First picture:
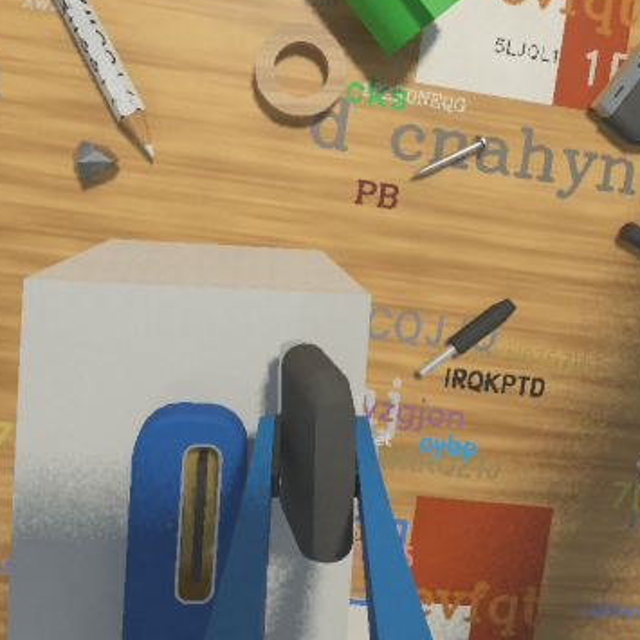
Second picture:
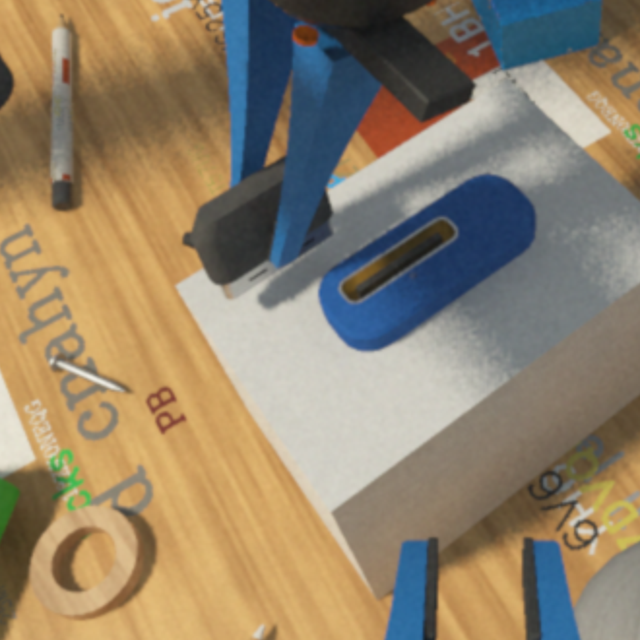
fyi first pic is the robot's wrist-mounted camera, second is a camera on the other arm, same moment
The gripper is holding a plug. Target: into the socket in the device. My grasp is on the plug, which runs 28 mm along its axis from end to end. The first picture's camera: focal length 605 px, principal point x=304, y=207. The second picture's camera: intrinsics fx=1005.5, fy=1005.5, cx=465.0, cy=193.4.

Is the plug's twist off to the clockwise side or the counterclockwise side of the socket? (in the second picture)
counterclockwise
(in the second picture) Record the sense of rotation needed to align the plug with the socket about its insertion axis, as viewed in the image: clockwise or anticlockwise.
clockwise
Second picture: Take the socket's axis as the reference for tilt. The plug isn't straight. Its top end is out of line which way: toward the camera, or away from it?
away
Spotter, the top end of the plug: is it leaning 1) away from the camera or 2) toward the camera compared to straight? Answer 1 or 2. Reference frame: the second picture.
1
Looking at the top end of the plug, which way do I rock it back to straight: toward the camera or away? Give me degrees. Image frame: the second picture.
Toward the camera, 11.5°
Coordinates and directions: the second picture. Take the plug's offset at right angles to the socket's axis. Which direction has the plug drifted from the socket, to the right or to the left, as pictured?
It has drifted to the left.
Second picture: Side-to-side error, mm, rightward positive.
-31 mm
